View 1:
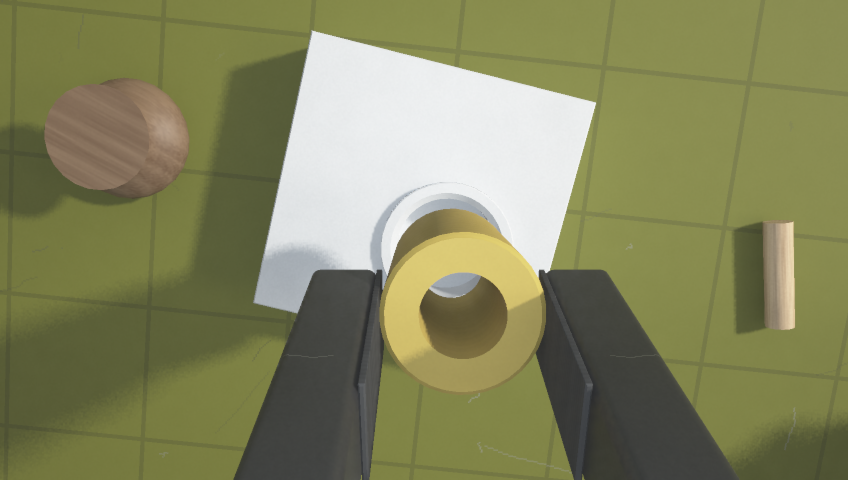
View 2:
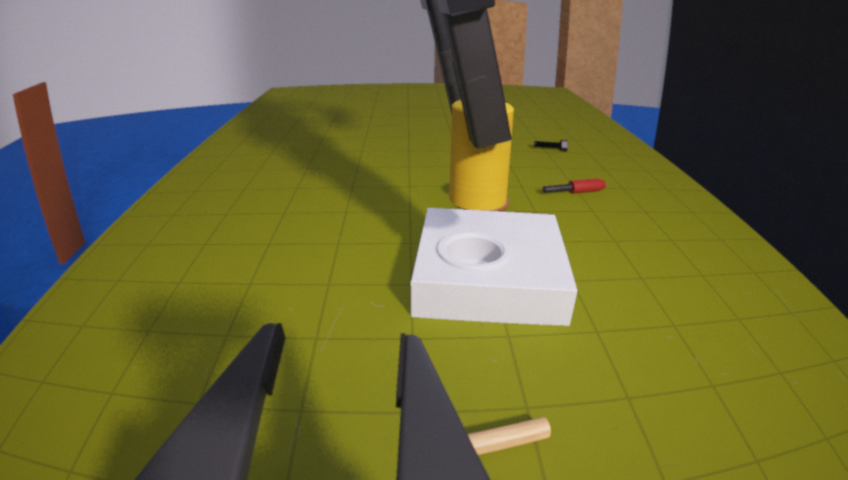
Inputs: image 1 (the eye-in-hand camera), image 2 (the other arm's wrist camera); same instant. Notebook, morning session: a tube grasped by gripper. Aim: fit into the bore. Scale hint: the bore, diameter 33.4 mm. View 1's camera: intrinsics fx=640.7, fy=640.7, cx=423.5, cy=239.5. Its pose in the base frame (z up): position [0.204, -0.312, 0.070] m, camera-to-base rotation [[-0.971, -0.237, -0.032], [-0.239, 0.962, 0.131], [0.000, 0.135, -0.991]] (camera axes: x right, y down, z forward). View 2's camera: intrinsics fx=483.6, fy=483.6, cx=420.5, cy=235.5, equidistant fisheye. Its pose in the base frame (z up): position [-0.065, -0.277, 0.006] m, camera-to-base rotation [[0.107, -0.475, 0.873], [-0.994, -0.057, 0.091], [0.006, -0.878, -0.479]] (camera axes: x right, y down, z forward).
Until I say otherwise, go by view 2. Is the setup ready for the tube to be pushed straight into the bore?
Yes. It's lined up and straight, so guide it straight in.
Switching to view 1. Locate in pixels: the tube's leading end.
[451, 267]
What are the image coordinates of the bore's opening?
[447, 249]
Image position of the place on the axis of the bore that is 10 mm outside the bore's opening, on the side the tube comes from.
[448, 254]
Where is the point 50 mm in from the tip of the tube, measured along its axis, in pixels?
[461, 310]
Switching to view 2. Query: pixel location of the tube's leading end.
[477, 198]
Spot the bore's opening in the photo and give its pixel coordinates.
[474, 247]
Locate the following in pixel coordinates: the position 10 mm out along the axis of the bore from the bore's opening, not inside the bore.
[475, 233]
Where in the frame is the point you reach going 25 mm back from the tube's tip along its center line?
[480, 157]
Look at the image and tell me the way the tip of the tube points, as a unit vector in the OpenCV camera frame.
[-0.01, 0.88, 0.48]
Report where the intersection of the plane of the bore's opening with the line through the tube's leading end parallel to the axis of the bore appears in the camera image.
[474, 247]
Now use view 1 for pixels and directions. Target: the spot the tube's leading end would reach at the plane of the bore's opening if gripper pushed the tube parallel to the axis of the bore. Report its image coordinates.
[447, 249]
